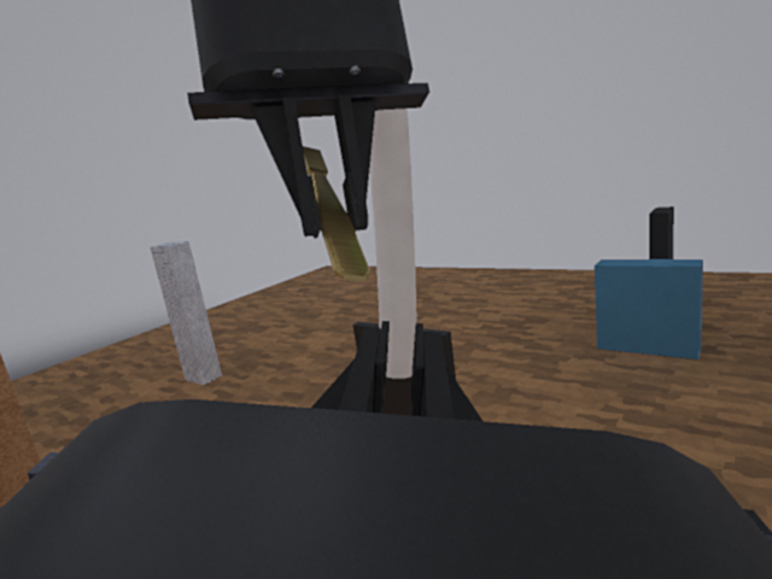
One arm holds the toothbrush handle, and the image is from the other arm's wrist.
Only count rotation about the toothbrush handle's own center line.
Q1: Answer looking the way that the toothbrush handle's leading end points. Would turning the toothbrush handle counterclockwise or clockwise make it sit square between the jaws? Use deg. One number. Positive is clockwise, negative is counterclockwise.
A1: 18
